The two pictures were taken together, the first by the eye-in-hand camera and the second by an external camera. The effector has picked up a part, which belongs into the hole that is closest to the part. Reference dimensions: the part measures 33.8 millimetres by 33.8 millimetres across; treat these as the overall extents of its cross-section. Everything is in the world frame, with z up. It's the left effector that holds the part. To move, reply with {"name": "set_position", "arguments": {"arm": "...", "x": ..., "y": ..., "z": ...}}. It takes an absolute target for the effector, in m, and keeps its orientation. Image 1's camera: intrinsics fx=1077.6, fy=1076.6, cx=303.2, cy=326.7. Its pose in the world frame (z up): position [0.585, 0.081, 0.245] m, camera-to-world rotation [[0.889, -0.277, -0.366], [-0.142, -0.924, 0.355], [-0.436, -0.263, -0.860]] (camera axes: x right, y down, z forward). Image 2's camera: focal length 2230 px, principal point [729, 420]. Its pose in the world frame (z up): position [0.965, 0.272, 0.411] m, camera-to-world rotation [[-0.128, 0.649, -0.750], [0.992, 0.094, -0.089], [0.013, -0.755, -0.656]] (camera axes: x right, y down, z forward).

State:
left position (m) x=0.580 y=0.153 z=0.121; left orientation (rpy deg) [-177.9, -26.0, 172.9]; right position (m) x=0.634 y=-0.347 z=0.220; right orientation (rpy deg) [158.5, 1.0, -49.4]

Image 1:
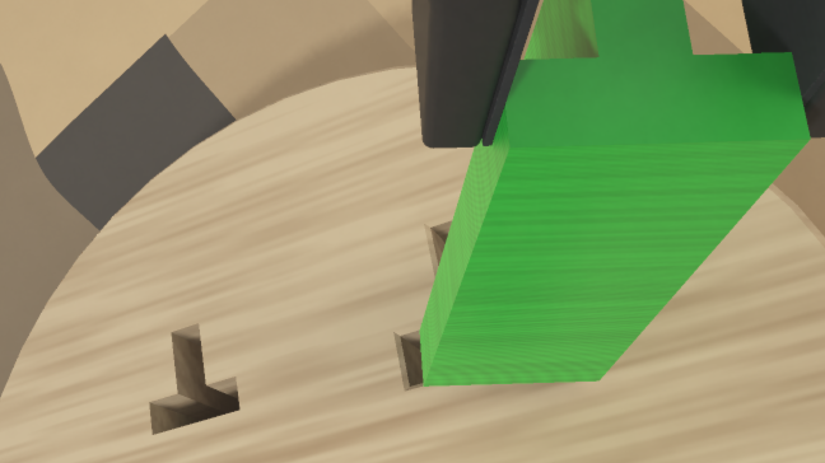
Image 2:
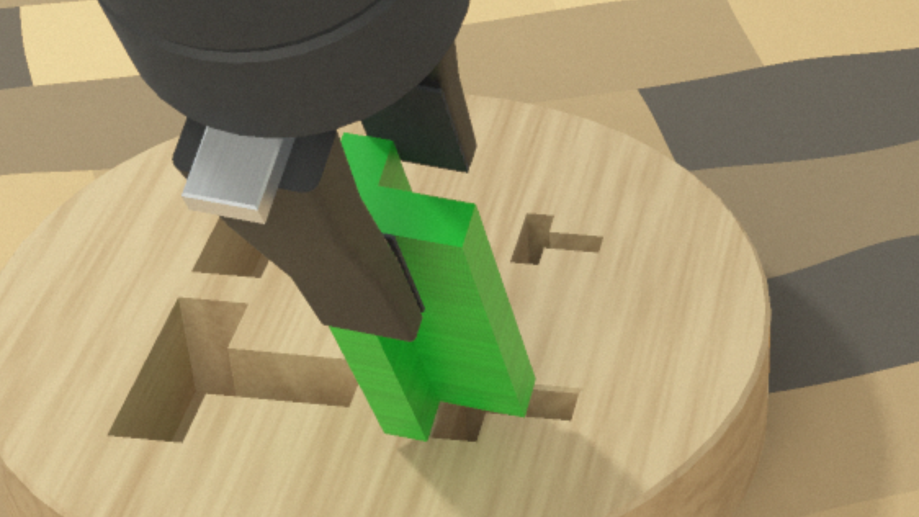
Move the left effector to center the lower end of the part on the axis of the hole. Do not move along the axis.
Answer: {"name": "set_position", "arguments": {"arm": "left", "x": 0.571, "y": 0.162, "z": 0.121}}

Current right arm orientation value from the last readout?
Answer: [158.5, 1.0, -49.4]
